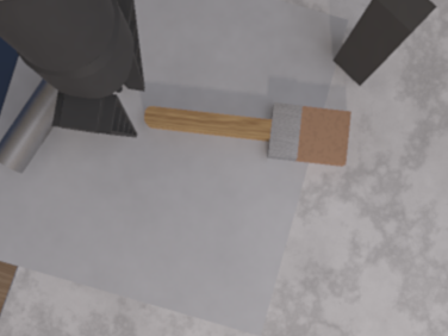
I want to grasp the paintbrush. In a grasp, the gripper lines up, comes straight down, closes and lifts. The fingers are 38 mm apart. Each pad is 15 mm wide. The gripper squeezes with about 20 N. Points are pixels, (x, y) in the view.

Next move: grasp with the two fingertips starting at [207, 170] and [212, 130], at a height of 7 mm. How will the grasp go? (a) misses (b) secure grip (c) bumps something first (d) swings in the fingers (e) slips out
c
